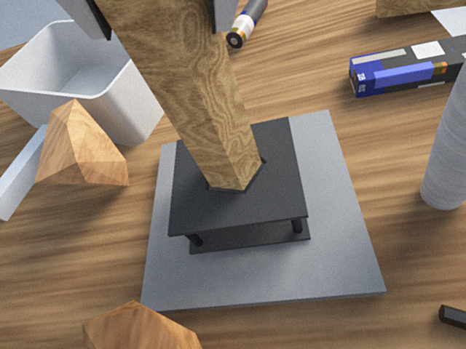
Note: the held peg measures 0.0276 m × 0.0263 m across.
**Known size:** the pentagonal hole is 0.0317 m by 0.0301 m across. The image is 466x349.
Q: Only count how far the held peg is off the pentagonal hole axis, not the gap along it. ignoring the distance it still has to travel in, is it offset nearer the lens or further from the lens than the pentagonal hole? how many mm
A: nearer the lens, 1.6 mm

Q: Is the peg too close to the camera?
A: Yes.
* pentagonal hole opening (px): [232, 167]
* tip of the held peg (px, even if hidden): [233, 169]
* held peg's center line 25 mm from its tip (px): [219, 138]
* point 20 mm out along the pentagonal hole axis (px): [221, 143]
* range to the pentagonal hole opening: 14.6 cm
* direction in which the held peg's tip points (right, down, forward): [0.26, 0.53, 0.80]
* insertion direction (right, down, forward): [0.26, 0.53, 0.80]

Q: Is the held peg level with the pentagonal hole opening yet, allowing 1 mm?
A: yes
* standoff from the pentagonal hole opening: 0.2 mm
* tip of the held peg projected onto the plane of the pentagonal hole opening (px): [234, 169]
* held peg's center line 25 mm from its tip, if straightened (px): [219, 138]
